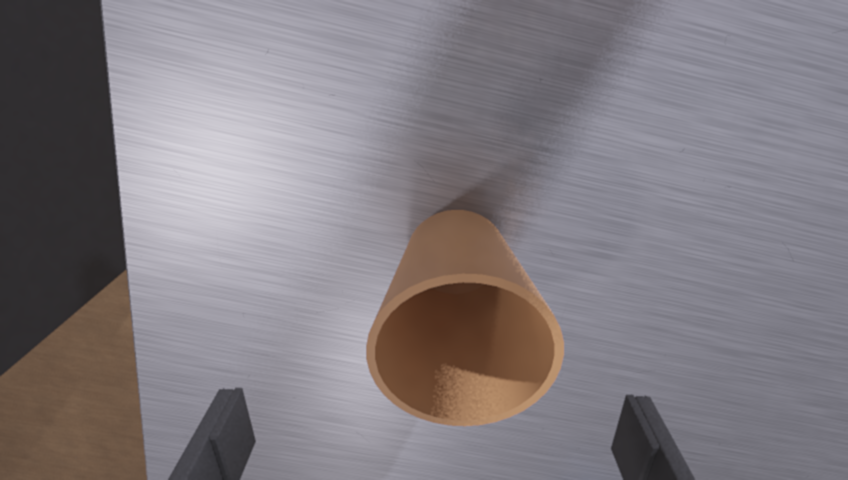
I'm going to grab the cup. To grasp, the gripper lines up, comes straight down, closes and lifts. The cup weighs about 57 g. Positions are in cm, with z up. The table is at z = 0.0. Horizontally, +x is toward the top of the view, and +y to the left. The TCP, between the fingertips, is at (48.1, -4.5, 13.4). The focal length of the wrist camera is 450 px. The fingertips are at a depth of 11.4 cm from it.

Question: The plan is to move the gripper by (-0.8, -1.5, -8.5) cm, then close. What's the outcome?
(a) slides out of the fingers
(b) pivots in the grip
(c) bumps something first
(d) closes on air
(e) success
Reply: e
